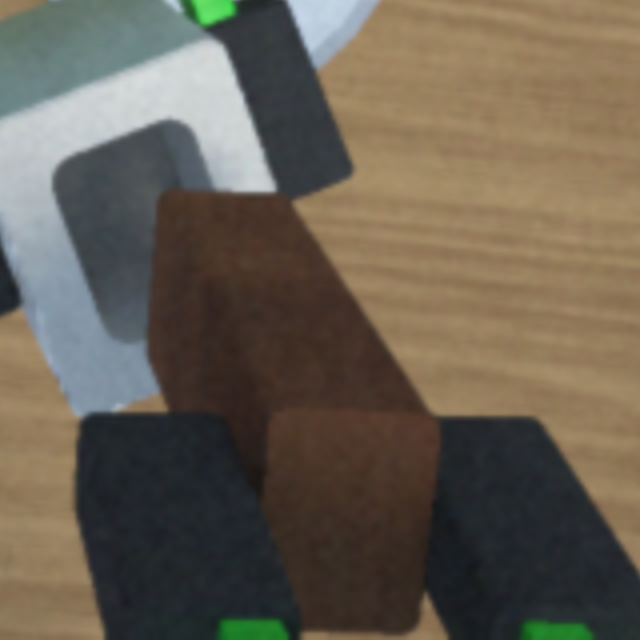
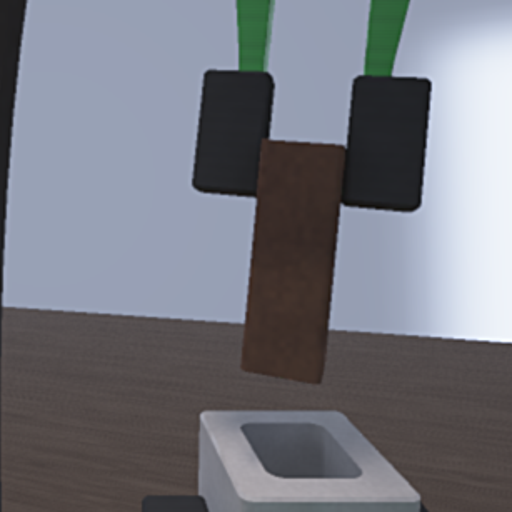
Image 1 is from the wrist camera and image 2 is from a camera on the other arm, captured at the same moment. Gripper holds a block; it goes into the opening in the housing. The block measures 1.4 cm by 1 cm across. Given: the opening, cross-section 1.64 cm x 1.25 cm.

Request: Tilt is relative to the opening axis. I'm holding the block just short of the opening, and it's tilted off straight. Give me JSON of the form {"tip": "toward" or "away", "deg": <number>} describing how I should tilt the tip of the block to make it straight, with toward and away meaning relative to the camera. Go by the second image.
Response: {"tip": "away", "deg": 6}

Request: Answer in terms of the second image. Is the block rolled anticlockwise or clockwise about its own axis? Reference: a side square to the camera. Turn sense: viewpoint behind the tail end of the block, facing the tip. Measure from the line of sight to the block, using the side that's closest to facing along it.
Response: Clockwise

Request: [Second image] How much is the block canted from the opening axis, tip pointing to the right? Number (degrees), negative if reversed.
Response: -3

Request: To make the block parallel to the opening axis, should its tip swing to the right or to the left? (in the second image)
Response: Right

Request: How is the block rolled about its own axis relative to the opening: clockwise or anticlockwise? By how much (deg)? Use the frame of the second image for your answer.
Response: Clockwise, 23 deg

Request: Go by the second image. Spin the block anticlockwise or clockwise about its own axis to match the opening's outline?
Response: Anticlockwise

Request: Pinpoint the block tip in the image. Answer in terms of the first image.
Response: [217, 279]

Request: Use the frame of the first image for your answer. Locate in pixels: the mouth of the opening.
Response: [149, 231]

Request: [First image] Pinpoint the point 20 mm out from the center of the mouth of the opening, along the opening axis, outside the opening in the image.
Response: [225, 330]

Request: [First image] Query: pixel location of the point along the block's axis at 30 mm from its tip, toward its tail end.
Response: [345, 523]

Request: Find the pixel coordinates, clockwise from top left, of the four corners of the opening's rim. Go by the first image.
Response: [43, 166], [186, 110], [254, 295], [112, 352]

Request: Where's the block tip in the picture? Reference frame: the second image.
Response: [284, 365]

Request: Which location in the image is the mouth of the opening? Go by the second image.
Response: [297, 448]

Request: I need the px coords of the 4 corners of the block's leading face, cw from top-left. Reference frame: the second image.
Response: [253, 349], [325, 361], [321, 385], [238, 370]

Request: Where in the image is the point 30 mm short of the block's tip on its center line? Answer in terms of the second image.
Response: [305, 145]

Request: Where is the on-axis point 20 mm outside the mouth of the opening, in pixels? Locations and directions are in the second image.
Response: [302, 305]

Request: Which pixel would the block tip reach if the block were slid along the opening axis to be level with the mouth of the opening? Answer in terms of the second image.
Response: [281, 447]

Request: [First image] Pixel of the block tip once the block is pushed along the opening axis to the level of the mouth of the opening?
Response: [174, 226]

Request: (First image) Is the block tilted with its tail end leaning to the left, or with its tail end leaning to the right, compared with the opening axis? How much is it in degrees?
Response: Left, 3 deg

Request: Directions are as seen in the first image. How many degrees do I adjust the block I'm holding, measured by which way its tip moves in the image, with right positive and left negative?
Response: -3°
